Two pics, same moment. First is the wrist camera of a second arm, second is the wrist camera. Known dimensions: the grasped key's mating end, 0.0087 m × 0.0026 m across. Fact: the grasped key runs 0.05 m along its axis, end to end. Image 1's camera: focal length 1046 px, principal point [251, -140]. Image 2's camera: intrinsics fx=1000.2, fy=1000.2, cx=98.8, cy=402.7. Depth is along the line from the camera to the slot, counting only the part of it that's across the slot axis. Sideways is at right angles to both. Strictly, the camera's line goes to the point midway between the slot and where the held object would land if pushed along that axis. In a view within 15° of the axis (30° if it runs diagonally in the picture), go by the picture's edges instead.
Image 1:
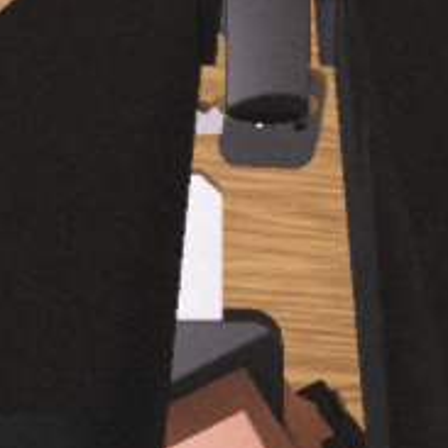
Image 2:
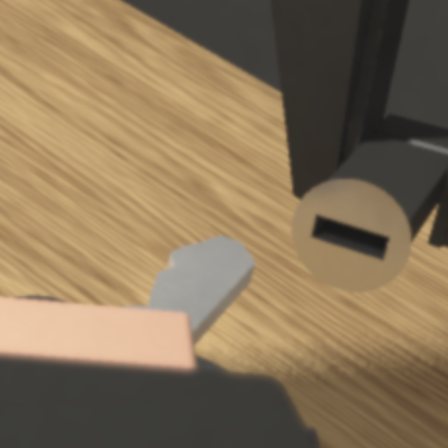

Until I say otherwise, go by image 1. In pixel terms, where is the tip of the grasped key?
[191, 171]

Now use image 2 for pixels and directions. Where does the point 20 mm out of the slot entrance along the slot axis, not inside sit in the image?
[288, 314]

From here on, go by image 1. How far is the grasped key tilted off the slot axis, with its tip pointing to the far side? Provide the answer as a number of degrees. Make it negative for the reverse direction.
0

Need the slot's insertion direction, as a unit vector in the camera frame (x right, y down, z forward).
[0.00, -0.99, -0.17]

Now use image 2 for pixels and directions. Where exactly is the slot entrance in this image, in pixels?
[349, 237]

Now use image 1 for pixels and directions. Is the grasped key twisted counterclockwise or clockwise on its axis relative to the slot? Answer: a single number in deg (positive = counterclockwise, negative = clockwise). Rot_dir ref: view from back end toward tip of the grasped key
-2

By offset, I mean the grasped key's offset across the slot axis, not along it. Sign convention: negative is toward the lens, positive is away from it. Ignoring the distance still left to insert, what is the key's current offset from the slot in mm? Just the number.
0.7

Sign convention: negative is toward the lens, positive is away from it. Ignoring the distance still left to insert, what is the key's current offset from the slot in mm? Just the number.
0.7

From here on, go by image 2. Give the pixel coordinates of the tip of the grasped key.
[229, 248]

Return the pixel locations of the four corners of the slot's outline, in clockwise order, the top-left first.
[316, 213], [390, 237], [383, 260], [310, 237]

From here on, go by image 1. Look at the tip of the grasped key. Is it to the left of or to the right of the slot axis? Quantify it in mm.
11.0 mm left

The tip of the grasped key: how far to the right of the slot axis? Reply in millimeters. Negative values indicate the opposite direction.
-11.0

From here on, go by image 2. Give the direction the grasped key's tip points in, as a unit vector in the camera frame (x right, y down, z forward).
[0.50, -0.53, 0.69]

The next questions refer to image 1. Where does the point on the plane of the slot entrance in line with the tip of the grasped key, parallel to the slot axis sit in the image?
[191, 102]

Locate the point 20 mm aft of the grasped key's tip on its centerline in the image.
[192, 296]

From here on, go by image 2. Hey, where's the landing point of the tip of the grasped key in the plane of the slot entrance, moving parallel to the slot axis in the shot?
[264, 212]

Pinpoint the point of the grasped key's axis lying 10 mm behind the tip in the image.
[191, 286]

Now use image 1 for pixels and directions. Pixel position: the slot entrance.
[267, 103]

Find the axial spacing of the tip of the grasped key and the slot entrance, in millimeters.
10.7
